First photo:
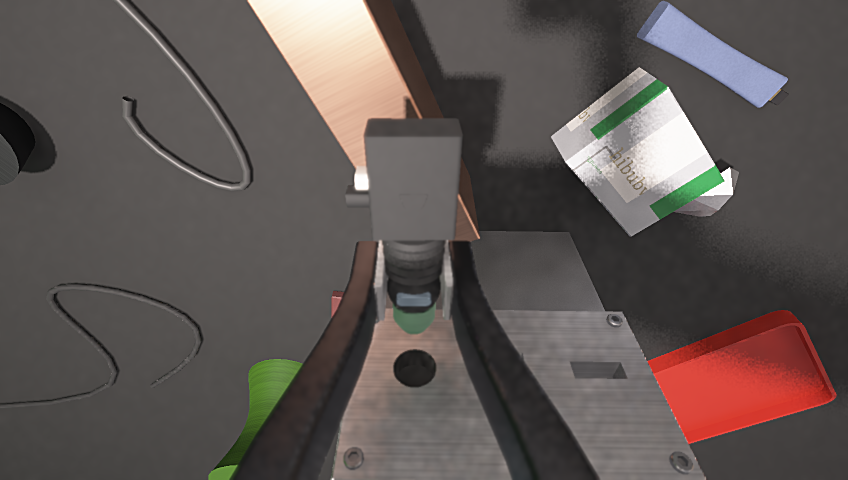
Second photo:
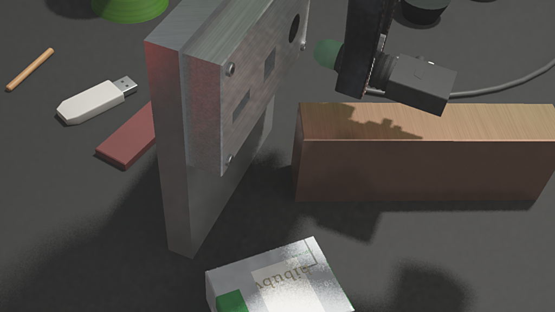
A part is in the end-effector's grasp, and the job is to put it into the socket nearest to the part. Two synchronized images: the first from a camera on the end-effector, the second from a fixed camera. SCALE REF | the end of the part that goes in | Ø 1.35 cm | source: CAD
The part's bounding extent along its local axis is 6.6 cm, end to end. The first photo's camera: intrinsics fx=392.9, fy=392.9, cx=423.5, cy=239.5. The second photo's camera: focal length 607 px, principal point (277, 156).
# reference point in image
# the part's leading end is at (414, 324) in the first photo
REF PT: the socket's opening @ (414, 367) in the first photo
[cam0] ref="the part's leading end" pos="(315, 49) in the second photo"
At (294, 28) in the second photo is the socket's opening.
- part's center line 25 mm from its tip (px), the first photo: (413, 265)
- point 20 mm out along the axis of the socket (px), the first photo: (414, 328)
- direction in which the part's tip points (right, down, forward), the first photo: [-0.01, 0.81, 0.59]
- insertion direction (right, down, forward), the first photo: [-0.01, 0.78, 0.63]
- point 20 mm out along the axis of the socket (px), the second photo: (333, 40)
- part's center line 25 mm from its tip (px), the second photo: (364, 65)
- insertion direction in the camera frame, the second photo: [-0.92, -0.32, 0.21]
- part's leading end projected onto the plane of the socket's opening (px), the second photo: (293, 42)
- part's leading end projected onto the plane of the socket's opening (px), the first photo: (414, 346)
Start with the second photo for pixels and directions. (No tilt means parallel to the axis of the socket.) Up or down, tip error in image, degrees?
Up 2°
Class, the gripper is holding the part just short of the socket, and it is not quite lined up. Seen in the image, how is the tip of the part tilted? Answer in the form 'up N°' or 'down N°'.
up 2°
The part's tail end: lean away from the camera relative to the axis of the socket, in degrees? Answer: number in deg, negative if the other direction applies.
+1
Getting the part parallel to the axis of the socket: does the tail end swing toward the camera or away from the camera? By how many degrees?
1 deg toward
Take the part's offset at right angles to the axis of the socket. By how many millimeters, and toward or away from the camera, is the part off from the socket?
5 mm away from the camera.
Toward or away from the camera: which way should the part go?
Toward the camera
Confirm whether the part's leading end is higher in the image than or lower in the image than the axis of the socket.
lower
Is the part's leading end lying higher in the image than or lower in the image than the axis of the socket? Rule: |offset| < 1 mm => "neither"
lower
